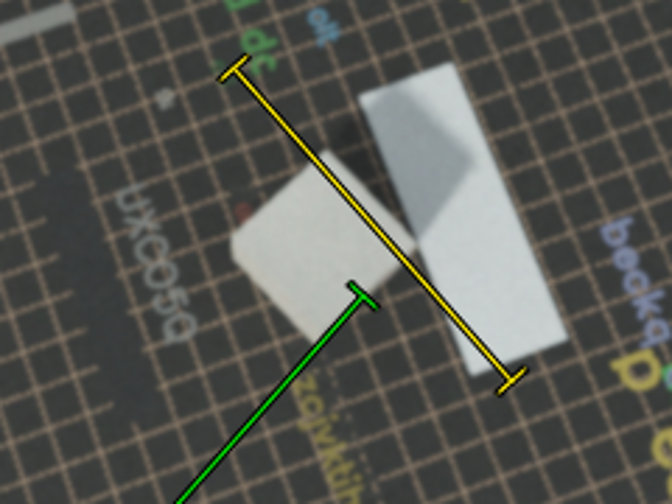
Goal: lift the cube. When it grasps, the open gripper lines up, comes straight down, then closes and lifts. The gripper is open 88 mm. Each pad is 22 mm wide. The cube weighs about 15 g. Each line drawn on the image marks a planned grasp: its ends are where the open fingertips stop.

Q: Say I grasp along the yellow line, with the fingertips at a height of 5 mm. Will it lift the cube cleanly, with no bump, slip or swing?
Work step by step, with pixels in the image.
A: Open fingertips: (233, 68) and (511, 381)
Way in: clear.
The fingers overlap it by 21 mm from their tips.
Width at the pads: 24 mm
Once gripped, the pads press on it head-on.
Weight: about 15 g
Center of mass: (320, 251), 10 mm horizontally from the middle of where it's gripped
The pads can hold that.
Answer: Yes
